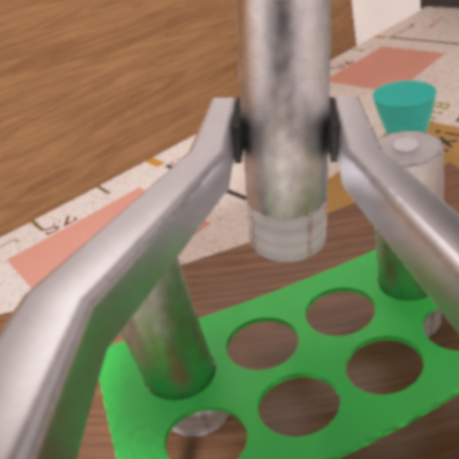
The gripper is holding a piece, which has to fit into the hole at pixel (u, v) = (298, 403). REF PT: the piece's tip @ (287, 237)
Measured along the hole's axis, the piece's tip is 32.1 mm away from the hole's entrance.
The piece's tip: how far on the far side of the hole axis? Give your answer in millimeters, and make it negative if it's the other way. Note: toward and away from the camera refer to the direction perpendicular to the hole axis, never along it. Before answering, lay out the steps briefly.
Lower end at (287, 237), hole at (298, 403)
Gap along the axis ≈ 32.1 mm
Pushed straight in, it lands at (302, 316)
Its miss has a component of 84.9 px away from the camera
Scale that way ≈ 2.57 px/mm
Offset = 84.9 / 2.57 = 33.0 mm
Final answer: 33.0

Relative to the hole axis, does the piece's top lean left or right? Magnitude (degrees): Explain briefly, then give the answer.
Lower end at (287, 237)
50 mm back along its center line: (284, 69)
If it were straight, that would be at (258, 66)
The difference has a component of 24.5 px right
At about 4.3 px/mm, that's 24.5 / 4.3 = 5.7 mm
Its top leans asin(5.7 / 50) = 7° that way, so its lower end points left
Final answer: Right, 7°

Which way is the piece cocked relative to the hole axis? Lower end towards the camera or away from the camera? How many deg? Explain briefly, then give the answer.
If it were straight, the piece would be seen about 53° from end-on
It's seen about 49° from end-on
Its top leans 53 - 49 = 4° towards the camera, so its lower end points away from the camera
Final answer: Away, 4°

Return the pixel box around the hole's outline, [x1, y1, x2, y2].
[257, 373, 339, 436]

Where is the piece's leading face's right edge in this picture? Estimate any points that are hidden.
(325, 232)

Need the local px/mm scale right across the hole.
3.9

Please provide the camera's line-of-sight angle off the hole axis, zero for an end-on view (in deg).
35°

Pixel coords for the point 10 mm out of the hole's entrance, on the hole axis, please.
(293, 382)

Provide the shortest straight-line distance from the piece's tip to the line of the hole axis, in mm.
33.6 mm
